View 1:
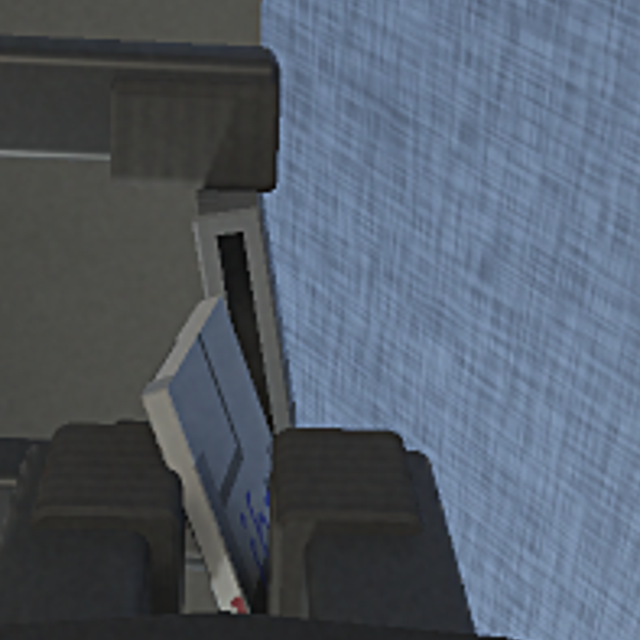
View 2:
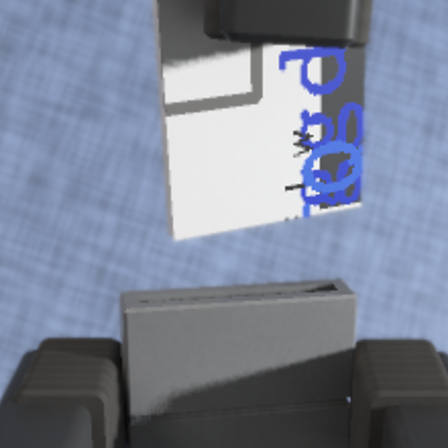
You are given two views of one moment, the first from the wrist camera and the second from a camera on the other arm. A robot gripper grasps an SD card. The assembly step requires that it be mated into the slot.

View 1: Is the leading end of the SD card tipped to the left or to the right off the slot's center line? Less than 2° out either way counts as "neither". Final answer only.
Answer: Right

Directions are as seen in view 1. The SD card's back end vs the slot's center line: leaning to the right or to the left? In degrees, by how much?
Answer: Left, 7°

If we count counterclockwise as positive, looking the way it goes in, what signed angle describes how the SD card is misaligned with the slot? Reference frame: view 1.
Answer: 11°

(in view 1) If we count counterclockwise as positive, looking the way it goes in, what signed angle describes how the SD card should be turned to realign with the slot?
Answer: -11°

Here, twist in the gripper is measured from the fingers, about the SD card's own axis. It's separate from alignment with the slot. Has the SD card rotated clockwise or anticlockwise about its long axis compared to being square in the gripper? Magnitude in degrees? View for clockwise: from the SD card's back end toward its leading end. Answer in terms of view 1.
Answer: Anticlockwise, 21°

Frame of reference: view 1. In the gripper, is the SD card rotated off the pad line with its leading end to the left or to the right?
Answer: Right

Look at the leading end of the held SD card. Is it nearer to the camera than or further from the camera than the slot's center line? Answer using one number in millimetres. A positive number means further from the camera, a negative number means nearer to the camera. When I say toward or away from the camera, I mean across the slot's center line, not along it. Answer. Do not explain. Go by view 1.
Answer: 3

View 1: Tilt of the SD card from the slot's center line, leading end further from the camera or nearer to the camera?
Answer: Further

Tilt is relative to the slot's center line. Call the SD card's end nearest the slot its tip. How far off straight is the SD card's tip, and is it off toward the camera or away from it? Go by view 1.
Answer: 2°, away from the camera
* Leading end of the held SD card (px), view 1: (253, 417)
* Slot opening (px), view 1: (249, 355)
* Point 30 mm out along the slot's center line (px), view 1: (251, 463)
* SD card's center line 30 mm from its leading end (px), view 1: (211, 530)
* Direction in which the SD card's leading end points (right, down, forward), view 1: [0.09, -0.31, 0.95]
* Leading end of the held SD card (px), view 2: (267, 221)
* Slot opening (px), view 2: (238, 292)
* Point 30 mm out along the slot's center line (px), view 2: (240, 35)
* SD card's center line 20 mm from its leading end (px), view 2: (264, 50)
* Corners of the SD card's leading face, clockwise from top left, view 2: (168, 235), (352, 201), (360, 207), (174, 242)
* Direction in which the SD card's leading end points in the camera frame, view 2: [0.01, 0.86, 0.50]
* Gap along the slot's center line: 9 mm
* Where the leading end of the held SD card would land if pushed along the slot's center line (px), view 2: (266, 291)
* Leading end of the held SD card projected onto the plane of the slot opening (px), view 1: (252, 388)

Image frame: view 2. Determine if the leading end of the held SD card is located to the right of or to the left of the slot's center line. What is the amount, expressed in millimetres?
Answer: Right, 3 mm
